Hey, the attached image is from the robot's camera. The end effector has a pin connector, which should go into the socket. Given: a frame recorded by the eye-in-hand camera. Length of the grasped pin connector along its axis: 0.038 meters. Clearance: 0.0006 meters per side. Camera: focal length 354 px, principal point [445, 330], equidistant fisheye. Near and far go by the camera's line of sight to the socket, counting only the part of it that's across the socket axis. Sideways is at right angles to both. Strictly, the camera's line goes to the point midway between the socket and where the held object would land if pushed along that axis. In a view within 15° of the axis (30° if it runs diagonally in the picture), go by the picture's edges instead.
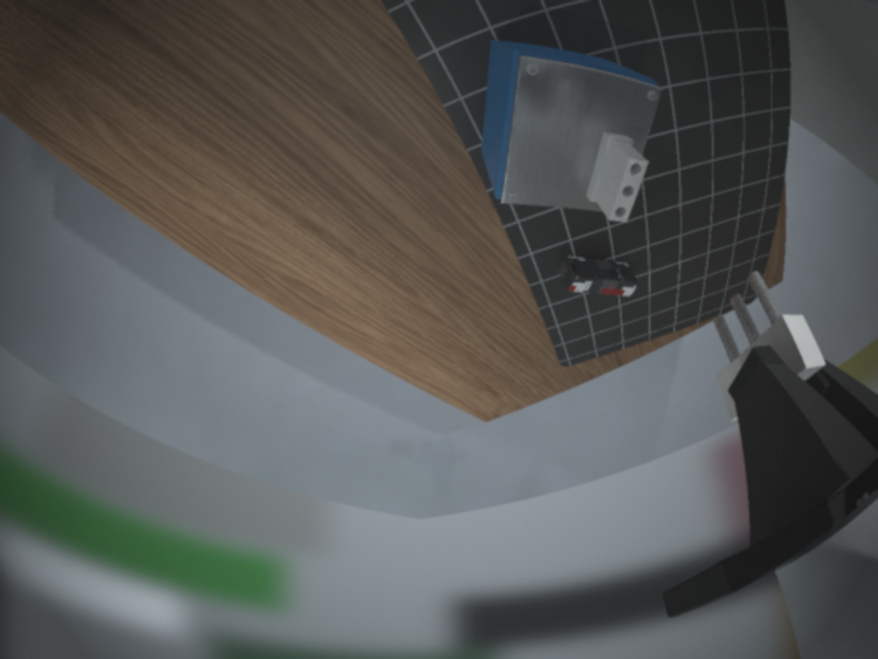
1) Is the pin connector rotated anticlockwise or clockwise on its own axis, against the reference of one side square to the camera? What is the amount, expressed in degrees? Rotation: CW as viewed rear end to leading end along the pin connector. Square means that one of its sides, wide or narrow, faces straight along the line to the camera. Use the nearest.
Anticlockwise, 35 degrees
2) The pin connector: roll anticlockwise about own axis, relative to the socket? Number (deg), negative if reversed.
2
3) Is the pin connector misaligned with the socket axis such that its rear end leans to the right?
No
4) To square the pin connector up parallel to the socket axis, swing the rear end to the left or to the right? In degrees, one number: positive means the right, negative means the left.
5
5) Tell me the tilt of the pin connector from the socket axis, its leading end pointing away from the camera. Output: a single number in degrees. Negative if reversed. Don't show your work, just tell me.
-3
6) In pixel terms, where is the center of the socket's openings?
[628, 191]
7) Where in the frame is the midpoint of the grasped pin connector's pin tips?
[734, 298]
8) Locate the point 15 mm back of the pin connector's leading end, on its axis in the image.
[752, 333]
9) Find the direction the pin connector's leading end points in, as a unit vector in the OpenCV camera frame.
[-0.02, -0.83, 0.56]
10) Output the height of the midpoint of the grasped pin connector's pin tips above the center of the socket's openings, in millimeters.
70.9 mm
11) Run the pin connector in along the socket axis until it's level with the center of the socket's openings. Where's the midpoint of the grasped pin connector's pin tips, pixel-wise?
[654, 191]
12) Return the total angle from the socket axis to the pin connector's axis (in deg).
6 degrees
